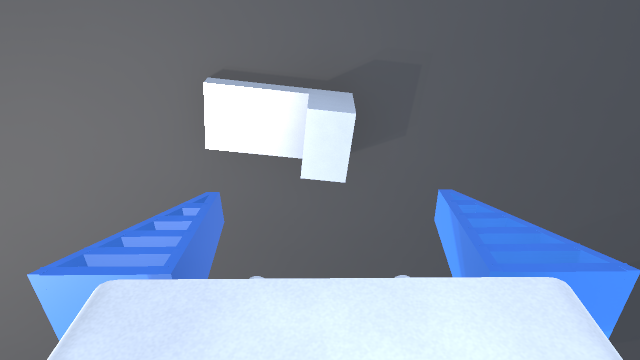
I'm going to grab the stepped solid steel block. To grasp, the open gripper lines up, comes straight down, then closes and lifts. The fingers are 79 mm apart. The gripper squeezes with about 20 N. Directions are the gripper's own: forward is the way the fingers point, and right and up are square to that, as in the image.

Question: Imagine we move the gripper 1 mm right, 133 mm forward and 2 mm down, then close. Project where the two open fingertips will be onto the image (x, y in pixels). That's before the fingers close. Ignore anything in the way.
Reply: [269, 99] and [389, 97]

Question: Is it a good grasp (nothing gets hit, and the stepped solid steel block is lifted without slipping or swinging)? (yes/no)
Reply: yes
